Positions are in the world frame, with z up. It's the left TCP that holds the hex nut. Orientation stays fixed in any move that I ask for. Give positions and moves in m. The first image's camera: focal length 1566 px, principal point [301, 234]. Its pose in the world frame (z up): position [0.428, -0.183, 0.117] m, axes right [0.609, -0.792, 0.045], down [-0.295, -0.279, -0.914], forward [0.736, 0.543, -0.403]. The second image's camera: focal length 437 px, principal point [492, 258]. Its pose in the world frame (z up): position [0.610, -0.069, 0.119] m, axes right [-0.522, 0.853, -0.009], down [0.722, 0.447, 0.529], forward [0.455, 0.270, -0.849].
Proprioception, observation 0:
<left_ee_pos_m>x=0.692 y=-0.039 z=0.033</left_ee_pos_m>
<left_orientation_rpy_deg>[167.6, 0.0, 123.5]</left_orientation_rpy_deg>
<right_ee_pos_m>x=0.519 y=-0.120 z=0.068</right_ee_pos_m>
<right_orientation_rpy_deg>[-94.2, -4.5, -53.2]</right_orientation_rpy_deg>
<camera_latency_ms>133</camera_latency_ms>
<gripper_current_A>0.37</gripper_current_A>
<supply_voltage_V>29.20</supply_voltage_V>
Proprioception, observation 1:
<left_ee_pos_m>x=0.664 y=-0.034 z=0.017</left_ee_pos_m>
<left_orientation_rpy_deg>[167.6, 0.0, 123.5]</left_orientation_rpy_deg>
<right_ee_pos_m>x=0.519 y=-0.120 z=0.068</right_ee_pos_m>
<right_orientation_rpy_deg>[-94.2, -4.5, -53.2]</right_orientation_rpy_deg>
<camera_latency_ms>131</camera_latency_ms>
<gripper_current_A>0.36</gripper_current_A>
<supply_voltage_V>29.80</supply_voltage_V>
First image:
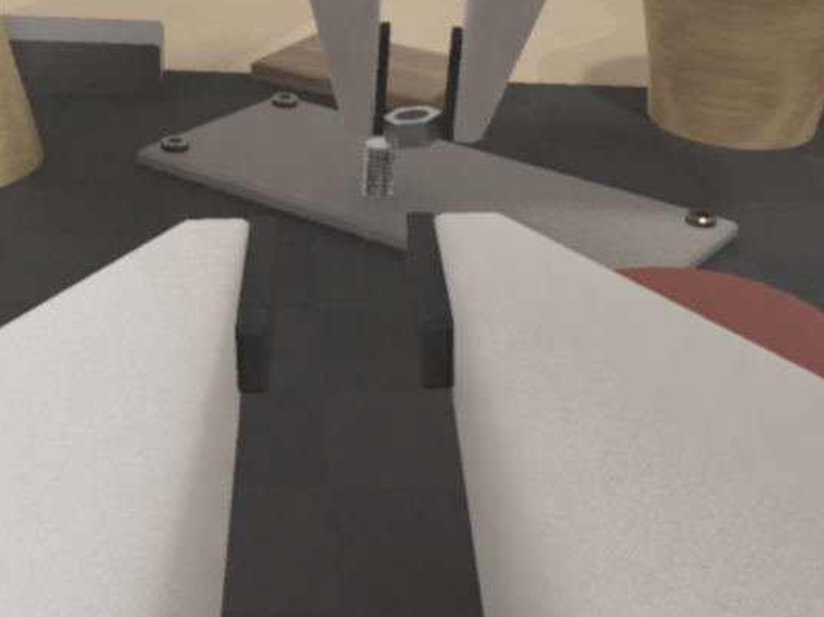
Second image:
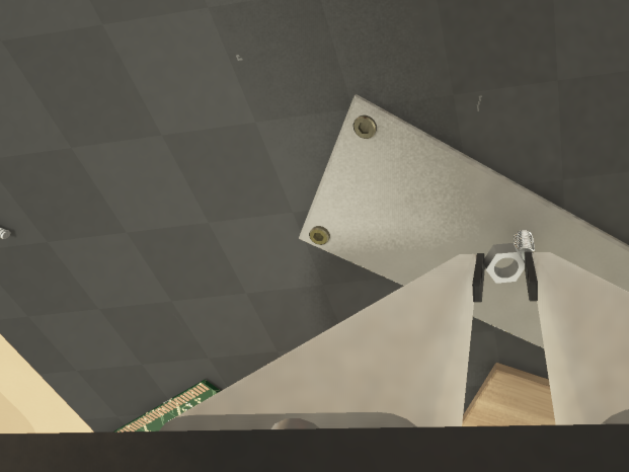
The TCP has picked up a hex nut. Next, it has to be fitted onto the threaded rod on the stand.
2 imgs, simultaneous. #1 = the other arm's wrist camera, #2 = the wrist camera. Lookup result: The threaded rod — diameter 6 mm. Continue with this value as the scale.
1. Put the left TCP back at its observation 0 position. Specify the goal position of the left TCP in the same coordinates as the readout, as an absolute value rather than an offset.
x=0.692 y=-0.039 z=0.033
